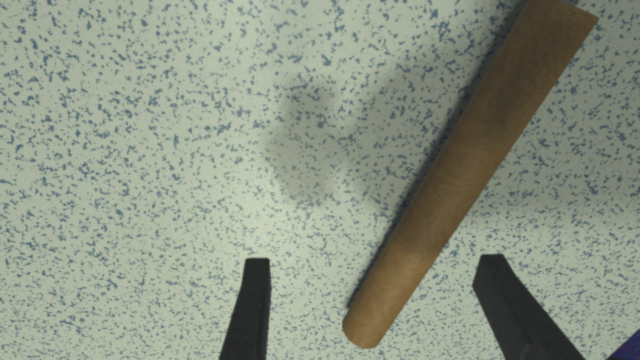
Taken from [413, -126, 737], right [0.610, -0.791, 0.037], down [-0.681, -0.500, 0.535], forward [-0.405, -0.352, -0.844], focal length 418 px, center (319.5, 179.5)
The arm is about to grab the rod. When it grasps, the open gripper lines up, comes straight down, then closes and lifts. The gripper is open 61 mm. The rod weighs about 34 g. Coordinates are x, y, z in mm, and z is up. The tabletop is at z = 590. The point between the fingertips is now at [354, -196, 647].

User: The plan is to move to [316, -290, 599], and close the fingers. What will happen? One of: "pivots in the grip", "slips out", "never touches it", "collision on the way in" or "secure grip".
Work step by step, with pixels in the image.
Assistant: Open fingertips: [388, 327] and [507, 325]
Their height above the table: 9 mm
Way in: a finger hits the rod at [380, 338].
Answer: collision on the way in
